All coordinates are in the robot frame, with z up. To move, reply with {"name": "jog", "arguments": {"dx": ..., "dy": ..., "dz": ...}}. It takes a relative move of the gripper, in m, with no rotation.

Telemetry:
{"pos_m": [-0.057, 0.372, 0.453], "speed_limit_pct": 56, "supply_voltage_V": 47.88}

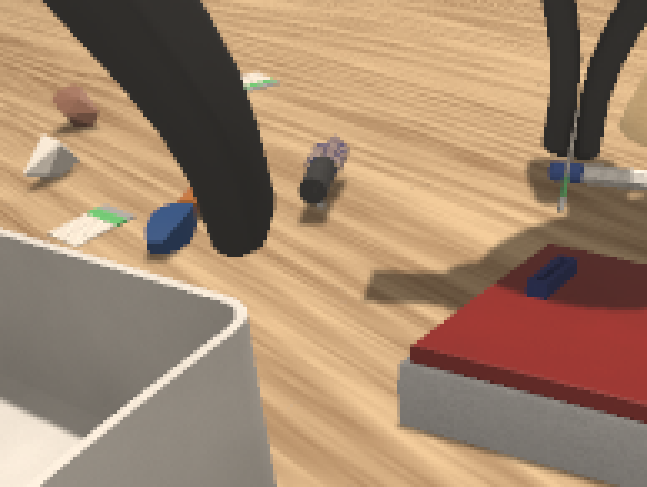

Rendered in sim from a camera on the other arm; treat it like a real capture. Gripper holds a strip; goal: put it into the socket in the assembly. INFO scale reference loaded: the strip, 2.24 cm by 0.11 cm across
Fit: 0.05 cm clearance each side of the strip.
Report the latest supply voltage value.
47.88 V
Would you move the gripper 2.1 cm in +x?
{"name": "jog", "arguments": {"dx": 0.021, "dy": 0.000, "dz": 0.000}}
